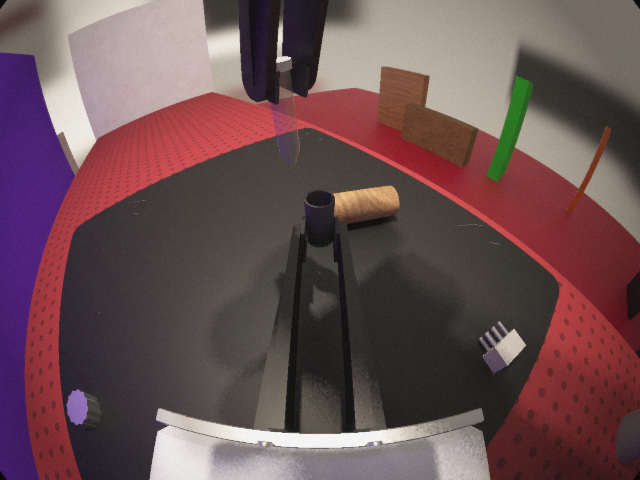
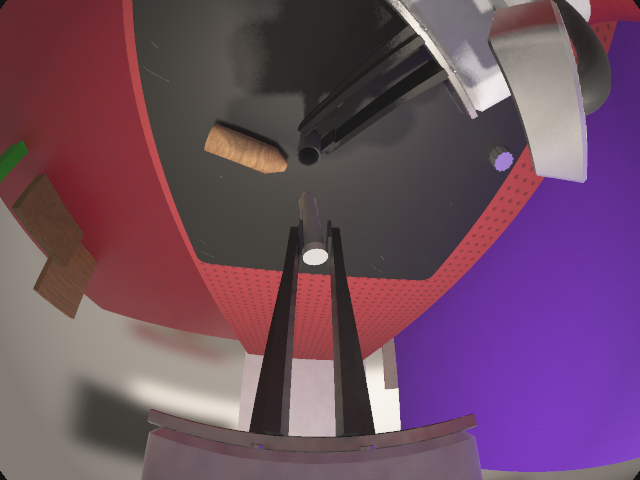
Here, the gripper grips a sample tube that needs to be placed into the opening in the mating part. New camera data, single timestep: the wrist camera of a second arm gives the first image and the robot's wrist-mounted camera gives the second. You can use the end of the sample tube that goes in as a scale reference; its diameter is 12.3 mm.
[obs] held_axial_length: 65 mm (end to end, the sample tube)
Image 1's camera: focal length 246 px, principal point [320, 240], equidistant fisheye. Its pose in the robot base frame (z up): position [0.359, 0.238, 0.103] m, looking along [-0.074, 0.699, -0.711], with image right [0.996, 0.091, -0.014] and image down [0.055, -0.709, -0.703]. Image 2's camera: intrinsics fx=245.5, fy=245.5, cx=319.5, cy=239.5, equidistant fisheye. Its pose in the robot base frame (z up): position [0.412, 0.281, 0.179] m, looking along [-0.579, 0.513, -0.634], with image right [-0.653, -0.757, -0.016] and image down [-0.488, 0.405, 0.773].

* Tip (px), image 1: [292, 165]
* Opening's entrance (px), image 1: [319, 198]
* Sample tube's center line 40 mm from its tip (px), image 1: [282, 105]
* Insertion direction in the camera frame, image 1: [0.02, 0.70, 0.71]
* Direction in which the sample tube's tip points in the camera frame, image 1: [0.06, 0.59, 0.81]
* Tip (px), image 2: [306, 192]
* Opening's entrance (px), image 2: [308, 156]
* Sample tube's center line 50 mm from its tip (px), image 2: [312, 238]
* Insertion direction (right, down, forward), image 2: [0.01, -0.78, 0.63]
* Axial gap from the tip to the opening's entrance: 11 mm
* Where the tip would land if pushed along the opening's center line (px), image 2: [307, 183]
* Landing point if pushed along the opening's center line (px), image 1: [293, 180]
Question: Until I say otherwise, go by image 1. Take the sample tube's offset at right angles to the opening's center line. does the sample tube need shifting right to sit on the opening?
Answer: yes
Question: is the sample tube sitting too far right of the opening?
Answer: no
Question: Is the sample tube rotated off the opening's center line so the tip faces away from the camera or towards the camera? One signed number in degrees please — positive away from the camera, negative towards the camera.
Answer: +9
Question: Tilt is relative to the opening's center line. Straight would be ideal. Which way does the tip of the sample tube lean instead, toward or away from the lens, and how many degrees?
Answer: Away from the lens, 9°
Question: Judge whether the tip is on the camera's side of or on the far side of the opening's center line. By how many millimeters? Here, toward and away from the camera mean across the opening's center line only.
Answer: Far side, 21 mm
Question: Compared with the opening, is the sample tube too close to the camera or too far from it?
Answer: Too far
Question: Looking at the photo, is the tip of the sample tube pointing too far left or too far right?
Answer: It's pointing too far right.
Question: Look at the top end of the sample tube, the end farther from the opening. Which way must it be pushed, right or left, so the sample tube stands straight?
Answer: Right
